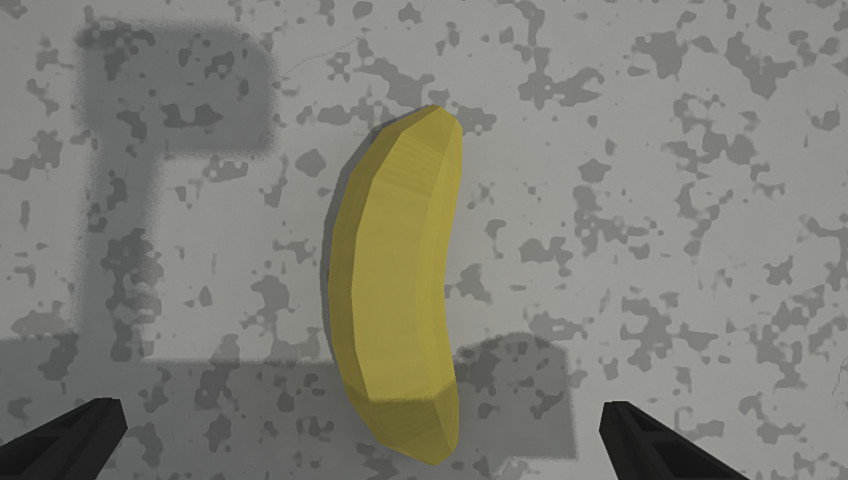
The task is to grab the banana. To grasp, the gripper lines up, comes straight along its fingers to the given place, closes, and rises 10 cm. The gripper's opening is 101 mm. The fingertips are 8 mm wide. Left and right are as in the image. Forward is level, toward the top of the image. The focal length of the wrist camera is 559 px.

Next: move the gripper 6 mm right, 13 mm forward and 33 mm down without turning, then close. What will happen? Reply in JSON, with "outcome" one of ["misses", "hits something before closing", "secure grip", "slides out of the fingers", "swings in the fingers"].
{"outcome": "secure grip"}

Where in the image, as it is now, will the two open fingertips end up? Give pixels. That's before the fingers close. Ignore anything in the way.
(209, 327) and (581, 330)

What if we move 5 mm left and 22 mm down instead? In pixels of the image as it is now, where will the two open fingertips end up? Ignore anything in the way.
(152, 385) and (552, 387)

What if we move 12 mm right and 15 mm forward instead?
(181, 342) and (655, 345)
